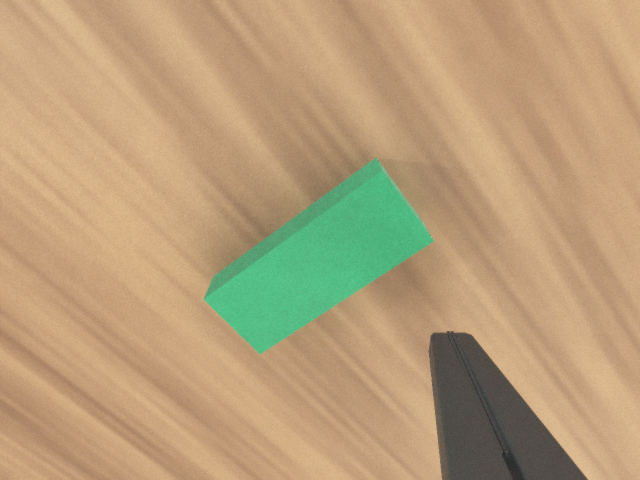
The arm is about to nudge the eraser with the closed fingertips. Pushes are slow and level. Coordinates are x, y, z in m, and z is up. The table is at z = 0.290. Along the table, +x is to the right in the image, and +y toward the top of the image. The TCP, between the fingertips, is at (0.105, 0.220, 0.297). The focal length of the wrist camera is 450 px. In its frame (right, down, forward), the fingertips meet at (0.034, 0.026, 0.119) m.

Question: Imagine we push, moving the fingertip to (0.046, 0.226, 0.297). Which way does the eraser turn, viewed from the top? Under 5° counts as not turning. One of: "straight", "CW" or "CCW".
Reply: CW

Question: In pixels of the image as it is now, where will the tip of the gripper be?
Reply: (222, 320)
